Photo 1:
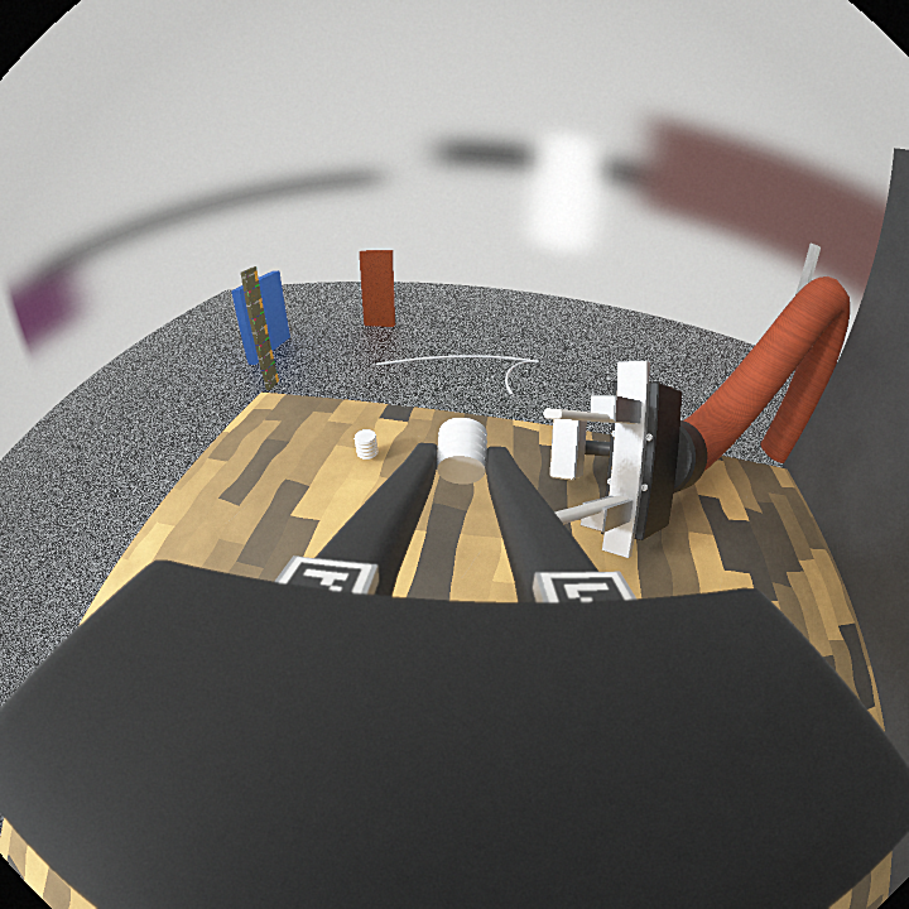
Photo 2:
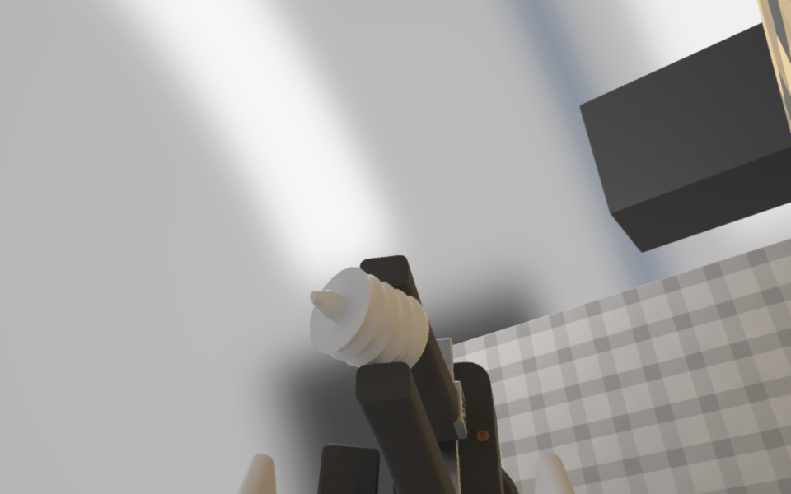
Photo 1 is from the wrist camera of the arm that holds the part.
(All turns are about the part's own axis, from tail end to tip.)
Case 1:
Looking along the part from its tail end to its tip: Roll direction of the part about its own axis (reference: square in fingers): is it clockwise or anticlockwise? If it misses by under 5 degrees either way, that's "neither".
Clockwise
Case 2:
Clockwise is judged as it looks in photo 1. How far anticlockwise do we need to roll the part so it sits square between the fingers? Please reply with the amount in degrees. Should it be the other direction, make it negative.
17
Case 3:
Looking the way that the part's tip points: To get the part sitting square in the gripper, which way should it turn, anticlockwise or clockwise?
Anticlockwise
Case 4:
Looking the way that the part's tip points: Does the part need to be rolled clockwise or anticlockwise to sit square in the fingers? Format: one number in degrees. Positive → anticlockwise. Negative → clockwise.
17
